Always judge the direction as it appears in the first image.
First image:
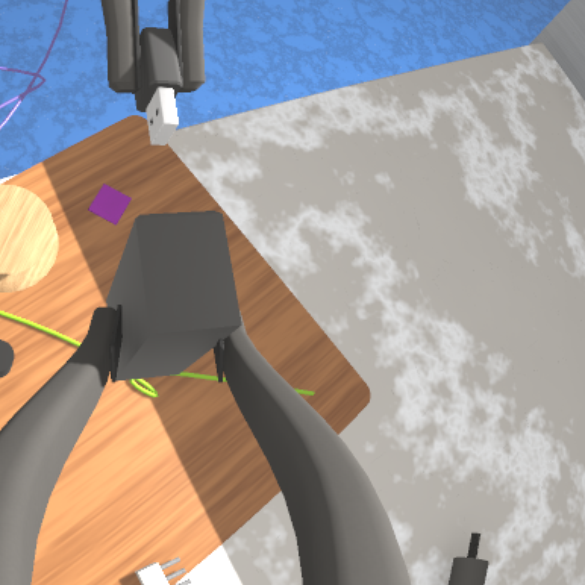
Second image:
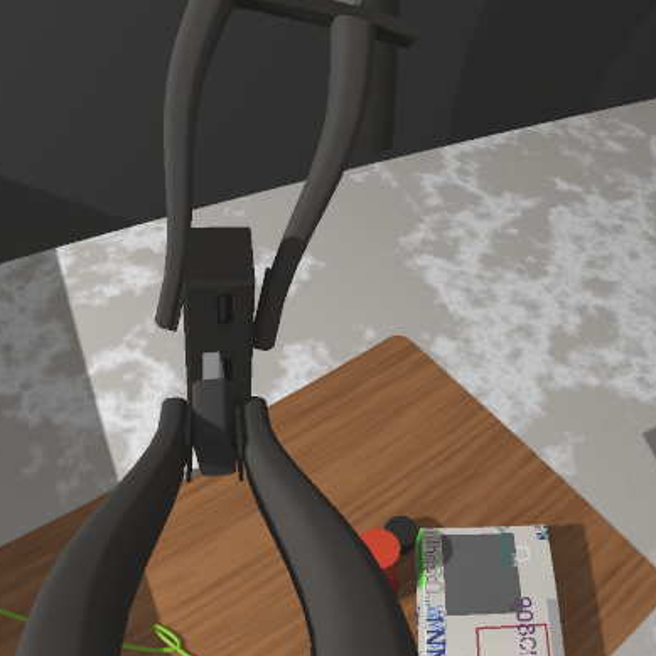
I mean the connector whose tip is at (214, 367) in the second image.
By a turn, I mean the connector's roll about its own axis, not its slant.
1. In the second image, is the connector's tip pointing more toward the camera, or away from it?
Away

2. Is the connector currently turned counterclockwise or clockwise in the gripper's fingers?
Clockwise
